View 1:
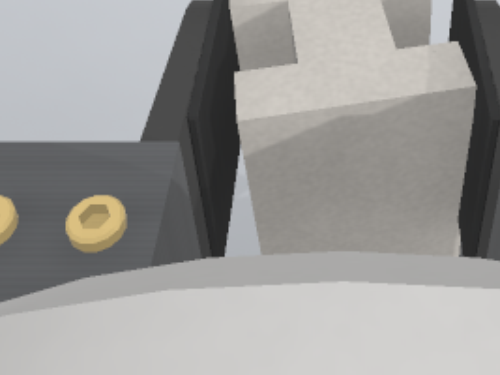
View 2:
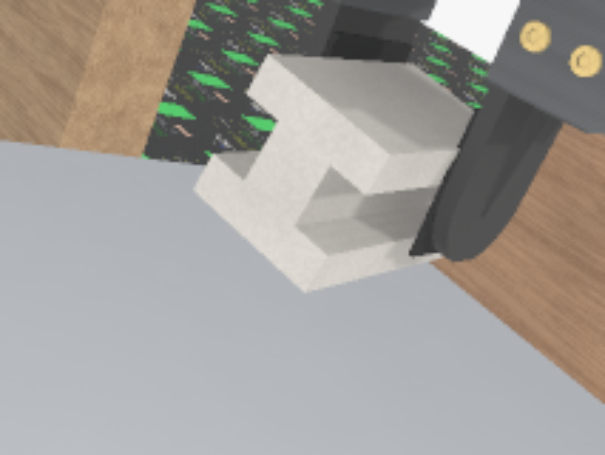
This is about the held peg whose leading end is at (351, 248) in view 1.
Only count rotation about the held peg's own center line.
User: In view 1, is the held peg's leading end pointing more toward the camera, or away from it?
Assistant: Away

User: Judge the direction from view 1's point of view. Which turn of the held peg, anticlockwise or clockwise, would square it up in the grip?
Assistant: Clockwise

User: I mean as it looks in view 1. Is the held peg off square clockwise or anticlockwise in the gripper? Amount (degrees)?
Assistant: 9° anticlockwise

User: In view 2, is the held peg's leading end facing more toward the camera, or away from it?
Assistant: Toward

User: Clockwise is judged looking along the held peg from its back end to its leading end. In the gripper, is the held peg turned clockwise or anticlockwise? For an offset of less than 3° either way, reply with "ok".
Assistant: Anticlockwise

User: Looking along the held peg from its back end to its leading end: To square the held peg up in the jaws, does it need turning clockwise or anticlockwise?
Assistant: Clockwise
